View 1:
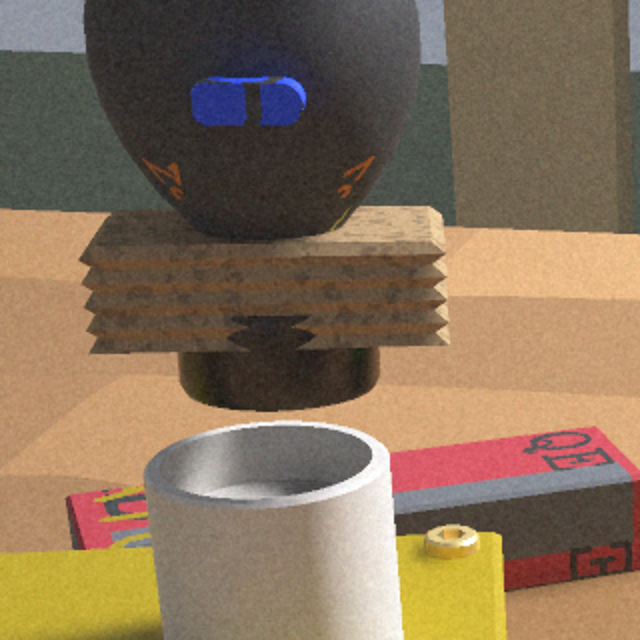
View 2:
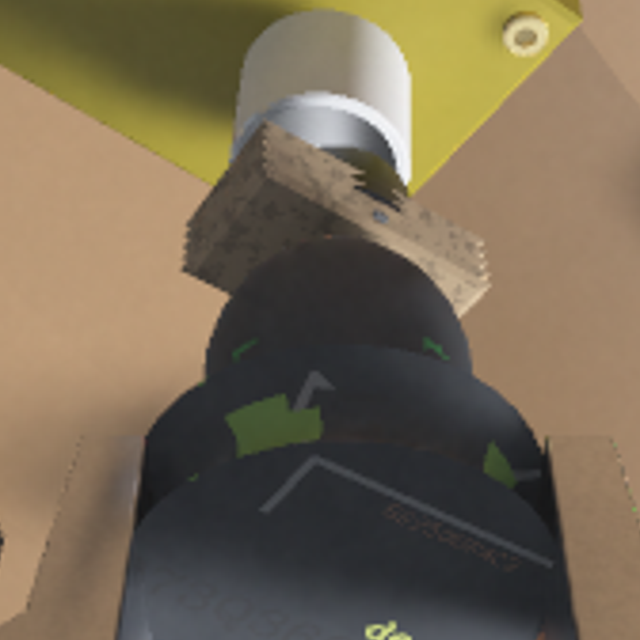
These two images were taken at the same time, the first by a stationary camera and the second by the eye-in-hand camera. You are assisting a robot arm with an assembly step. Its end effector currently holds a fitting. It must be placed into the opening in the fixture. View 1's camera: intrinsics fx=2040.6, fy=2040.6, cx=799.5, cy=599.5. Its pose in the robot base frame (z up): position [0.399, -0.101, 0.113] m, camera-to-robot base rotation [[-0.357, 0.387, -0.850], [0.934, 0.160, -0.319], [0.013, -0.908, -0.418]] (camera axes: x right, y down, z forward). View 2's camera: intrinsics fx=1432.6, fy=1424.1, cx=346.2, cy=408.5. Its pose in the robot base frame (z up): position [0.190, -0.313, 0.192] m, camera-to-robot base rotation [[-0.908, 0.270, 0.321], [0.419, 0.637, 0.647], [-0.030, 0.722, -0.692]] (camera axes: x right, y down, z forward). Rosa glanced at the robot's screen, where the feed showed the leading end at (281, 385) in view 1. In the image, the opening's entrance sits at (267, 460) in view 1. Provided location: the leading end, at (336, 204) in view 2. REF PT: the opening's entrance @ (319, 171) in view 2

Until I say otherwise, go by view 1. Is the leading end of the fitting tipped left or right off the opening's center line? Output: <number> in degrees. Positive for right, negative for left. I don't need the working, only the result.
-1

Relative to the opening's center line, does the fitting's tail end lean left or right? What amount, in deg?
right, 1 degree

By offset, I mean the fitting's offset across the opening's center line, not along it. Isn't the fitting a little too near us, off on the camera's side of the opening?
No

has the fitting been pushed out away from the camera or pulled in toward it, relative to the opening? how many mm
pushed out away from the camera, 1 mm

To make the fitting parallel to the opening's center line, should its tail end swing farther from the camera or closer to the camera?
closer

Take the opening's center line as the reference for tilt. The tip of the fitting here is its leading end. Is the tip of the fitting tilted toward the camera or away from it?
toward
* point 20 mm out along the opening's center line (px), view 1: (246, 258)
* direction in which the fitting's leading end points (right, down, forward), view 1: [-0.02, 0.93, 0.37]
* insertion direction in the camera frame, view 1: [-0.01, 0.91, 0.42]
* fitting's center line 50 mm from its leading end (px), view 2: (340, 501)
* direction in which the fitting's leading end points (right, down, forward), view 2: [-0.01, -0.70, 0.71]
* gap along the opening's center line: 7 mm
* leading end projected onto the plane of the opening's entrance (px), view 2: (337, 170)
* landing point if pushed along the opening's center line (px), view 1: (288, 454)
